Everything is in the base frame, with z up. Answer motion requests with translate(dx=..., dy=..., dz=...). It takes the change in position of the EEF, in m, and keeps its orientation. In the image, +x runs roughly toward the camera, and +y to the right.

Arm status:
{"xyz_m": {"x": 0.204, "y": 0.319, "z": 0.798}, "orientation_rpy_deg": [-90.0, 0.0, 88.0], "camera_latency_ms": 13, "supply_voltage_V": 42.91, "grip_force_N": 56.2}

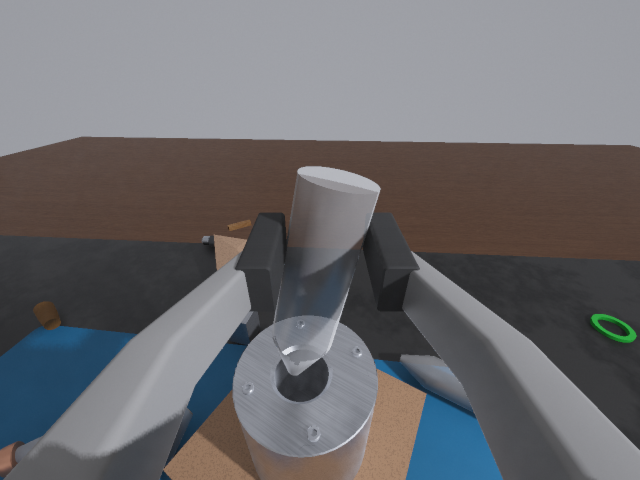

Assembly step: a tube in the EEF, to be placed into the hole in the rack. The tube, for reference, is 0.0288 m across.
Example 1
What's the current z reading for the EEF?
0.798 m

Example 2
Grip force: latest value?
56.2 N

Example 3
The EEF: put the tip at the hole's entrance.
translate(dx=-0.002, dy=0.003, dz=-0.005)
